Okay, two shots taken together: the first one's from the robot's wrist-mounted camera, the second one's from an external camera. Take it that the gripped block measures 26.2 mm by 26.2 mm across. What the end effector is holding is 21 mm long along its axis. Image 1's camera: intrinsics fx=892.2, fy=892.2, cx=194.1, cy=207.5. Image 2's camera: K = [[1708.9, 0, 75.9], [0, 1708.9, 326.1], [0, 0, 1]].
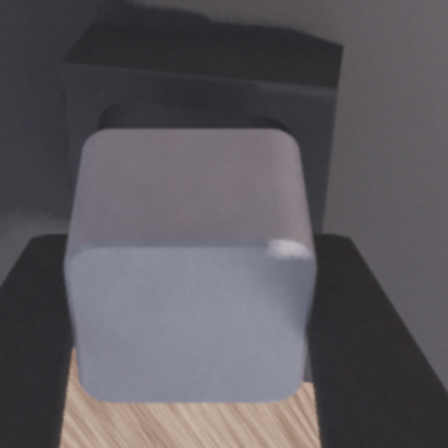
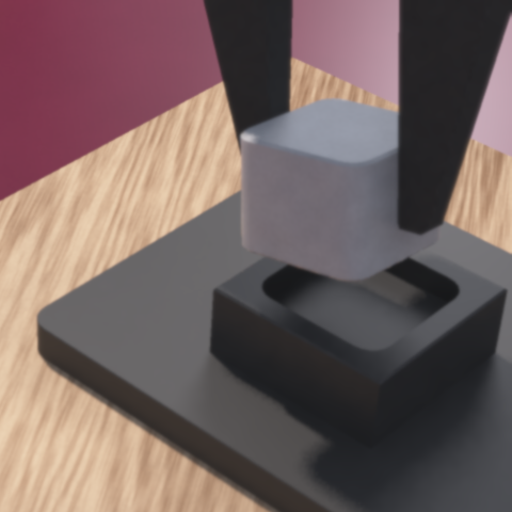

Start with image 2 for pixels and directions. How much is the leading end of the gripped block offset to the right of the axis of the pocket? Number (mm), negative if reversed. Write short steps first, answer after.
Leading end at [340, 242], pocket at [360, 288]
Gap along the axis ≈ 11.3 mm
Pushed straight in, it lands at [334, 295]
Its miss has a component of 24.9 px to the left
Scale that way ≈ 5.74 px/mm
Offset = 24.9 / 5.74 = 4.3 mm
Answer: -4.3

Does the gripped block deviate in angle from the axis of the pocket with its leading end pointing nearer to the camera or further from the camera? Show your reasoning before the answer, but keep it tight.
Leading end at [340, 242]
20 mm back along its center line: [342, 132]
If it were straight, that would be at [351, 143]
The difference has a component of 13.3 px further from the camera
At about 3.19 px/mm, that's 13.3 / 3.19 = 4.2 mm
Its tail end leans asin(4.2 / 20) = 12° that way, so its leading end points nearer to the camera
Answer: nearer

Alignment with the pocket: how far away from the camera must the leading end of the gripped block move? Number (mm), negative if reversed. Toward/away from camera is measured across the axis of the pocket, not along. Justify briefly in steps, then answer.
Image 2: leading end at [340, 242], pocket at [360, 288]
Image 1: leading end at [191, 210], pocket at [193, 195]
Let g be the gap along the axis, d the offset away from image 2's camera, and s the offset to the right in image 2
s ≈ -4.3 mm
In image 2 it looks 7.3 mm out along the axis: 0.8 g + 0.59 d + 0.01 s = 7.3
In image 1 it looks 0.4 mm across the axis (right is positive): 0.77 d - 0.64 s = 0.4
Solving: g = 11.4 mm, d = -3.1 mm
Answer: +3.1

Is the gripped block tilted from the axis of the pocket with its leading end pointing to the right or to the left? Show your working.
Leading end at [340, 242]
20 mm back along its center line: [342, 132]
If it were straight, that would be at [351, 143]
The difference has a component of 11.2 px to the left
At about 6.11 px/mm, that's 11.2 / 6.11 = 1.8 mm
Its tail end leans asin(1.8 / 20) = 5° that way, so its leading end points to the right
Answer: right
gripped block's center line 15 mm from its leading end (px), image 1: [190, 295]
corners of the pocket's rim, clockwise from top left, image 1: [95, 98], [297, 119], [282, 284], [104, 261]
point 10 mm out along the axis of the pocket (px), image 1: [178, 235]
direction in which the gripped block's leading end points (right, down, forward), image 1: [0.00, -0.64, 0.77]
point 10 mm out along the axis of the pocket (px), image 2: [366, 241]
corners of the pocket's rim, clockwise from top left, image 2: [251, 287], [347, 225], [470, 288], [374, 357]
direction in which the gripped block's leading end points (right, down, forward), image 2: [0.05, 0.90, 0.43]
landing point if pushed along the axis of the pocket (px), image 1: [207, 166]

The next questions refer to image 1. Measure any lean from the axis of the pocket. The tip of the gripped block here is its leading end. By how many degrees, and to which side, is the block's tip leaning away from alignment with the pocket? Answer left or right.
13 degrees, left

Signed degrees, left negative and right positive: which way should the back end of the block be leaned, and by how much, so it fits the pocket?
-13°
